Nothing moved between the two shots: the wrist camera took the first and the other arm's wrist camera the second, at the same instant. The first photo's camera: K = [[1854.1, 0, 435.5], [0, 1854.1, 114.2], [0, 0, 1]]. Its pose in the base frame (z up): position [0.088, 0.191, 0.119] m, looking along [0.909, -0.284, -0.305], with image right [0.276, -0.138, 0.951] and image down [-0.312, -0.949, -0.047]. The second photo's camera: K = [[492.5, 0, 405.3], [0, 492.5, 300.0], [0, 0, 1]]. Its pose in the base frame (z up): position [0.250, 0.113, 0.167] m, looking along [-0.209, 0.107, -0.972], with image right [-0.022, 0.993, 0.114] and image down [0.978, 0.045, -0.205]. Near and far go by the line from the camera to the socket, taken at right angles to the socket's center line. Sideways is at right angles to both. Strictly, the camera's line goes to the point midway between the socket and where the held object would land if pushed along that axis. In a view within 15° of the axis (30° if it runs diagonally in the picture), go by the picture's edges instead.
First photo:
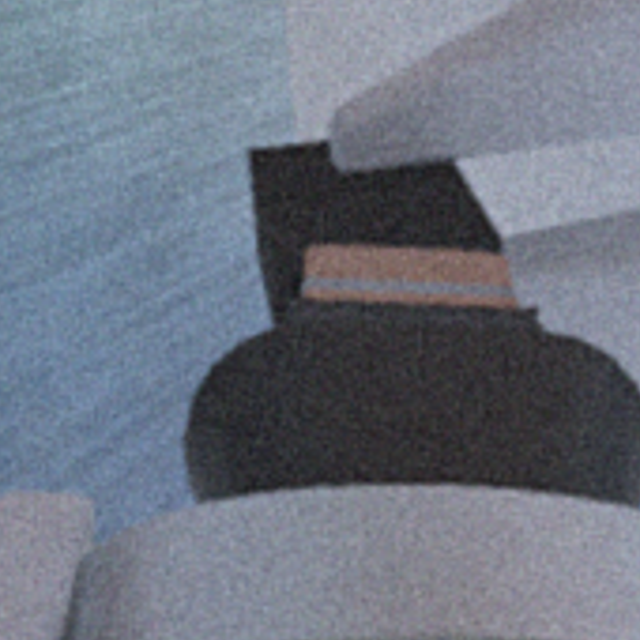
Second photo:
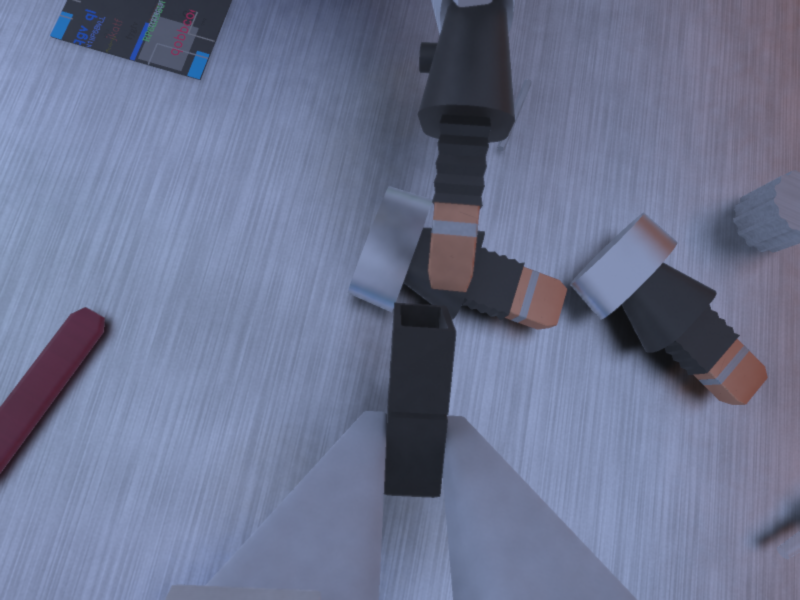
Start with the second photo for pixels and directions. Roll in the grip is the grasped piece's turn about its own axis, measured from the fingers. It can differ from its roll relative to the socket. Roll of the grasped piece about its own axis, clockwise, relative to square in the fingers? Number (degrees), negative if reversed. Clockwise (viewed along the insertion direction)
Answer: 0
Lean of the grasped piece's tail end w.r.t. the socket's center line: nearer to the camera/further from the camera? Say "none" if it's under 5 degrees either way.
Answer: Further
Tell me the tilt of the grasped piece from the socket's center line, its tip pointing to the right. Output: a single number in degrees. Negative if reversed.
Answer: -1
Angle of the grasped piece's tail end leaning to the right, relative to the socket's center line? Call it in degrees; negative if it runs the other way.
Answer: +1
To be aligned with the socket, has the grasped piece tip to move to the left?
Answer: Yes
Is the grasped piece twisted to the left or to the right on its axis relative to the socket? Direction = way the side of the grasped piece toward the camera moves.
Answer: Left
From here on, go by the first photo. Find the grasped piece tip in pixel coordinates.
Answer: (402, 287)
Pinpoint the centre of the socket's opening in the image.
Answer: (394, 315)
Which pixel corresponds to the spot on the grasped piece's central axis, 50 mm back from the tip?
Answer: (434, 577)
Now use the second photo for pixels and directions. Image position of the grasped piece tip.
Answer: (449, 287)
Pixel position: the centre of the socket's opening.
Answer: (422, 315)
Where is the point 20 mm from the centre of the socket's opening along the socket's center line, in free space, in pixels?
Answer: (430, 220)
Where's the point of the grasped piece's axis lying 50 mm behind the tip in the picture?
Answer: (474, 35)
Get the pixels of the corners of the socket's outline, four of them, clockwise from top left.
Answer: (400, 304), (440, 307), (448, 329), (401, 326)
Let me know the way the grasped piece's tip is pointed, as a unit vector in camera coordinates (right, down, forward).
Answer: [-0.09, 0.99, 0.13]
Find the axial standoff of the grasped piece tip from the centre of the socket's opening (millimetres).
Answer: 6.6 mm
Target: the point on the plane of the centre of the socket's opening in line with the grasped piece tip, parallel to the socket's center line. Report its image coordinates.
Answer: (446, 317)
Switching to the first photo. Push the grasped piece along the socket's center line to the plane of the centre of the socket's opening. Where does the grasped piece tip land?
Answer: (391, 261)
